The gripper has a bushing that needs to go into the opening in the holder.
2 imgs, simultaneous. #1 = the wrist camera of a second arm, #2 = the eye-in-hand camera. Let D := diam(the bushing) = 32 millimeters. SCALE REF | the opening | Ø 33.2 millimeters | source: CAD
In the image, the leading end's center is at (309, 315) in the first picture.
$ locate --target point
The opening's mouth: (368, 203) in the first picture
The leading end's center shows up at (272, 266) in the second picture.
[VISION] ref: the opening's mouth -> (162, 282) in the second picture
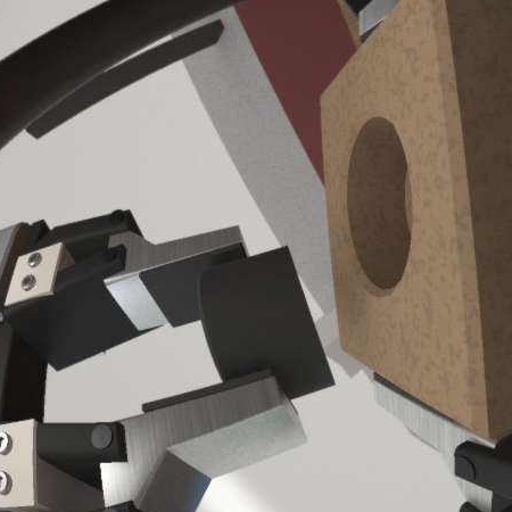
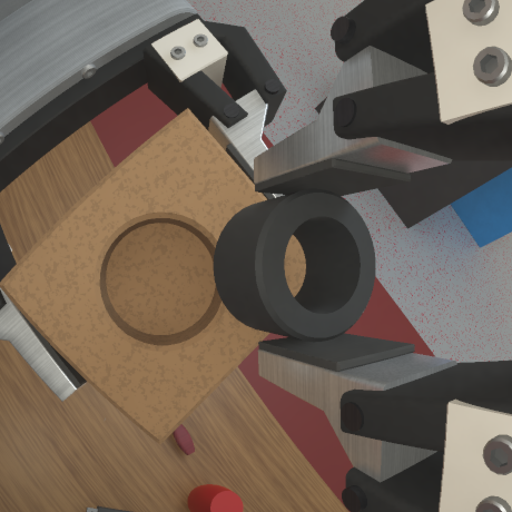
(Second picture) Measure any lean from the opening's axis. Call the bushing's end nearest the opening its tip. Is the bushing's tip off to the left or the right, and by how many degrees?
The left, 15°
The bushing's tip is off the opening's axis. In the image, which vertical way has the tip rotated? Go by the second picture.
Down
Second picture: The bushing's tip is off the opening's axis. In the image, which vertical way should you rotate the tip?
Up
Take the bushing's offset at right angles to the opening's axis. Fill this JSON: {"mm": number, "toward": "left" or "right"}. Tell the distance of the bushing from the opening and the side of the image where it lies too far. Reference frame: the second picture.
{"mm": 26.6, "toward": "right"}
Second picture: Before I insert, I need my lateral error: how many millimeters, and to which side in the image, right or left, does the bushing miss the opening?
26.6 mm, right
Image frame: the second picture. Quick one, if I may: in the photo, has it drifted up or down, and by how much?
Up, 4.2 mm
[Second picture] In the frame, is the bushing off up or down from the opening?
up
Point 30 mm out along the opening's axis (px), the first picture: (207, 212)
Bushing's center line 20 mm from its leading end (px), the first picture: (224, 342)
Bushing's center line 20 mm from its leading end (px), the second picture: (324, 265)
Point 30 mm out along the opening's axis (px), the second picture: (167, 291)
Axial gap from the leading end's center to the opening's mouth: 10.1 mm
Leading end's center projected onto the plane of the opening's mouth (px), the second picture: (261, 265)
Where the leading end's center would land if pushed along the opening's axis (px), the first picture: (353, 309)
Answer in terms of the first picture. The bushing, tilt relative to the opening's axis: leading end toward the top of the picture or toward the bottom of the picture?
Up
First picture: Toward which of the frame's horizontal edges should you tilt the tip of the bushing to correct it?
Toward the bottom edge
